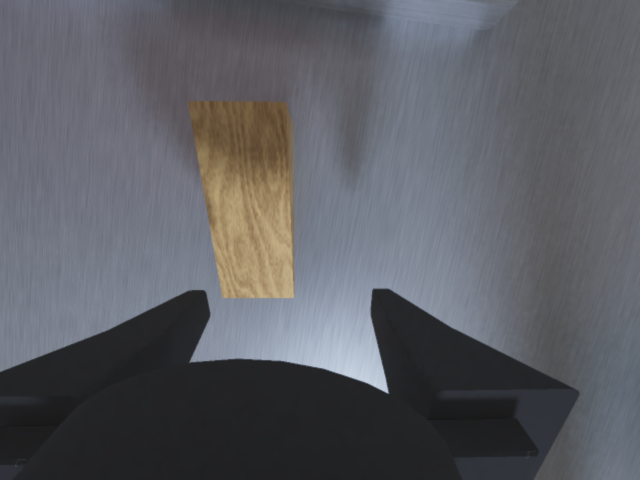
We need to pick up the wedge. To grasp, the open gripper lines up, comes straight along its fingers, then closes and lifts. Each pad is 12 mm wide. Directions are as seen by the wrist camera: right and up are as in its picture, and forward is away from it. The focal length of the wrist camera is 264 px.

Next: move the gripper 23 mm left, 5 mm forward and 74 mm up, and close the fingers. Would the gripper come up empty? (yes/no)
no

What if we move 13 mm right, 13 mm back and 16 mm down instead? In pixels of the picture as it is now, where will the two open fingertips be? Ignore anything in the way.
(232, 362) and (420, 359)

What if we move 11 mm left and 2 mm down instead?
(178, 307) and (341, 305)

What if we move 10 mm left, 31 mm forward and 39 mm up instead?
(215, 206) and (338, 206)

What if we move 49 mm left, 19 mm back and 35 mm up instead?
(13, 199) and (217, 198)

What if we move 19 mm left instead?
(156, 303) and (319, 301)
